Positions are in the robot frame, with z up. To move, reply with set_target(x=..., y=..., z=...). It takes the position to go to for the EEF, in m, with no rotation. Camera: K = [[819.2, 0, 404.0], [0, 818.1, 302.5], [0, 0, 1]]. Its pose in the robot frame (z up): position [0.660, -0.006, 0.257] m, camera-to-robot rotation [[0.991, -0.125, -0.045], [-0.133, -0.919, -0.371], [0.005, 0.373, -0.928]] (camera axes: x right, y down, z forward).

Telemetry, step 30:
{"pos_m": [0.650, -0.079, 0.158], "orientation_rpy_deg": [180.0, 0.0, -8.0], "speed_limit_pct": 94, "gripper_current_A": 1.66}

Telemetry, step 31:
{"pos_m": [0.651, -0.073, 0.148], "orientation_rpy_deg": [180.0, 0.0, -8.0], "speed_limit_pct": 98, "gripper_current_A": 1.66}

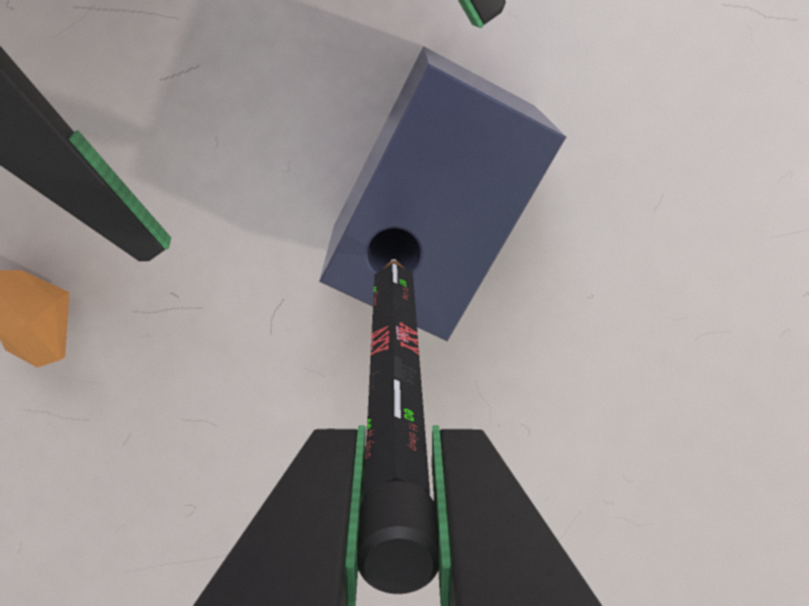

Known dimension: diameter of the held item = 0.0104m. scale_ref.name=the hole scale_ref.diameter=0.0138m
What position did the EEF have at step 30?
[0.650, -0.079, 0.158]
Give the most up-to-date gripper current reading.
1.66 A
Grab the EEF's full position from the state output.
[0.651, -0.073, 0.148]
